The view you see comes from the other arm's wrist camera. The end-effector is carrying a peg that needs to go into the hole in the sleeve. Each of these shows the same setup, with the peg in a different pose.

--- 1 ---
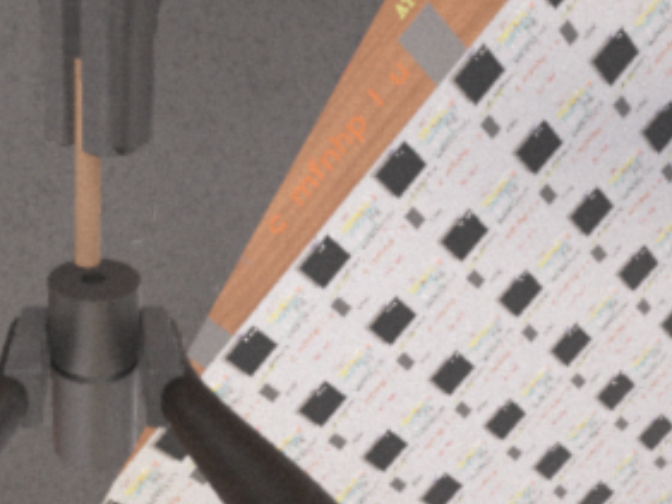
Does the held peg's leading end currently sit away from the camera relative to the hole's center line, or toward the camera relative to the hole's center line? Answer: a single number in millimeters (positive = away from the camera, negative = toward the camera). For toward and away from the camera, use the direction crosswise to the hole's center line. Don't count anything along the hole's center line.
0

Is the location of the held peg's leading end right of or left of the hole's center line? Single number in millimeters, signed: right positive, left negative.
-1

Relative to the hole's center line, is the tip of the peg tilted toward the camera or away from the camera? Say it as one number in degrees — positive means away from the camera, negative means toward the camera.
-2

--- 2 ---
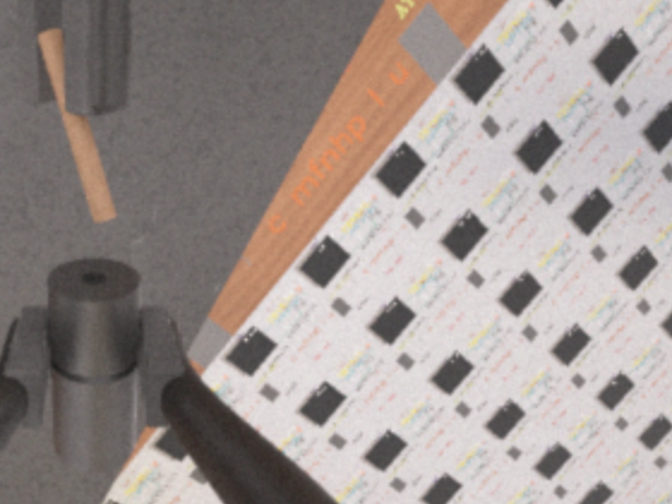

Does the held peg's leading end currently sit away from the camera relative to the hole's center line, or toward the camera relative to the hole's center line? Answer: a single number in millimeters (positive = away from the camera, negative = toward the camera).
8

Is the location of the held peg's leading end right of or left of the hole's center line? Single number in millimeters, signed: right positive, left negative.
2

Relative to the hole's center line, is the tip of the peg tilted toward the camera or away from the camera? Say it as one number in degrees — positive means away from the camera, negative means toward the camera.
-13

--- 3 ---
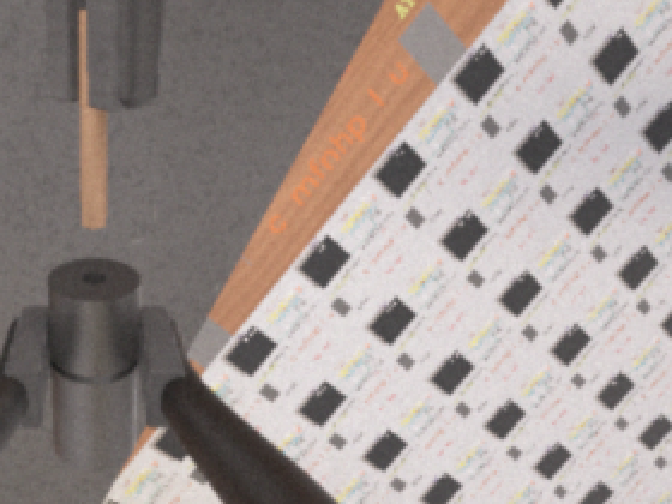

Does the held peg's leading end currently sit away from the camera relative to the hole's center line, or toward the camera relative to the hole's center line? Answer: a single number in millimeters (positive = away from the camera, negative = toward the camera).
0

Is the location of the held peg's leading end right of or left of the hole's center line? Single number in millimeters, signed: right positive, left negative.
0

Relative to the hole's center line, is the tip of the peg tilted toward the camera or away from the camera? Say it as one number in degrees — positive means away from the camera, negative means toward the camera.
0

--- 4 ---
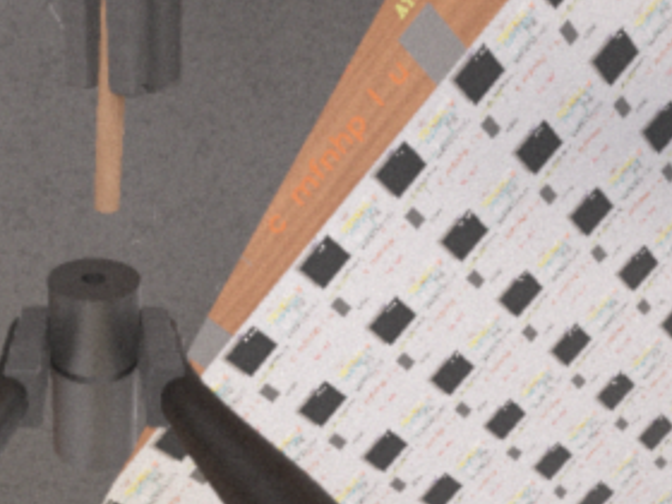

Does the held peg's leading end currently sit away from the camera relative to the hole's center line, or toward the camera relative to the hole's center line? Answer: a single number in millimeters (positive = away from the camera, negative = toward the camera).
2

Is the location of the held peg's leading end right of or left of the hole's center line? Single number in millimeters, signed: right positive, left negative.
2

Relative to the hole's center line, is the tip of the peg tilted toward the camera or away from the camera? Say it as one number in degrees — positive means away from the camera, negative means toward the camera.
2

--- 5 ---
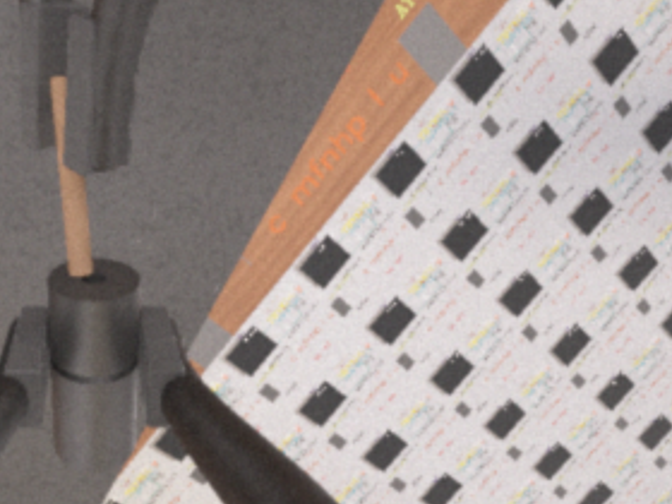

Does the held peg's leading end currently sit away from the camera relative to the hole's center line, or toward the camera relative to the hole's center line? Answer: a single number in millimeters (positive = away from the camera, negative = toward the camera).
2

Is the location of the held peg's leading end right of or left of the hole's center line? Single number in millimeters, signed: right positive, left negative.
-3

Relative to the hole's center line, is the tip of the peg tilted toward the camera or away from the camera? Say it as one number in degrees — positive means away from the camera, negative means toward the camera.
-9

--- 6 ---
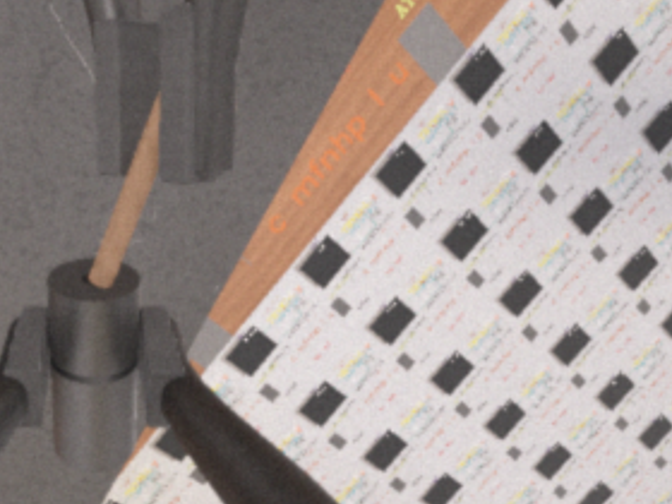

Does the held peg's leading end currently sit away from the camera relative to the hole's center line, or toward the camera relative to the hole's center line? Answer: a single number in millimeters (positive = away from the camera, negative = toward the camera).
-3

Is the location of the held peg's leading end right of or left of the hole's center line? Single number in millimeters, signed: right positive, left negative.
1

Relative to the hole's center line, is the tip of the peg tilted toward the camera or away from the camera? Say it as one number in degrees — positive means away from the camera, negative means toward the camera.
4

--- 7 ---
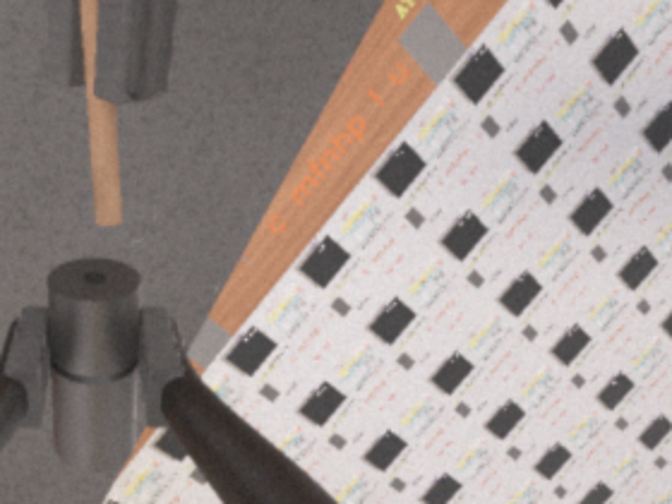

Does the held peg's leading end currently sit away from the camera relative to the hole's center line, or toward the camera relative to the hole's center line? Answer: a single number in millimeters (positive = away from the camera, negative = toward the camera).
-5

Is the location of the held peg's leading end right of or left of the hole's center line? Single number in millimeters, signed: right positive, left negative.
3

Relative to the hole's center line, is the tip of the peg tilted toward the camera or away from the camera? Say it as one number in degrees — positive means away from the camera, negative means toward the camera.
-4

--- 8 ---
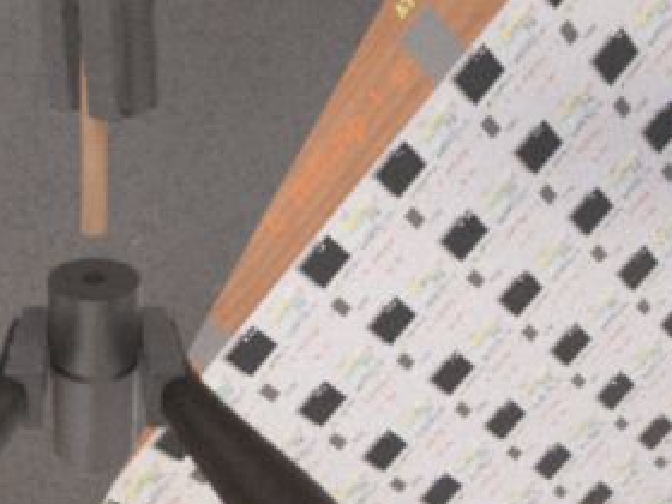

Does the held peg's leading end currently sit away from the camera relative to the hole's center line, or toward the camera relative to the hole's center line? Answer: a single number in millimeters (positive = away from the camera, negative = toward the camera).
0

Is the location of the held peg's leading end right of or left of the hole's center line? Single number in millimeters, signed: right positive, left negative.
0

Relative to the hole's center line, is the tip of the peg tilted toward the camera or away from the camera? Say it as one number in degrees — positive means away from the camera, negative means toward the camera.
-2
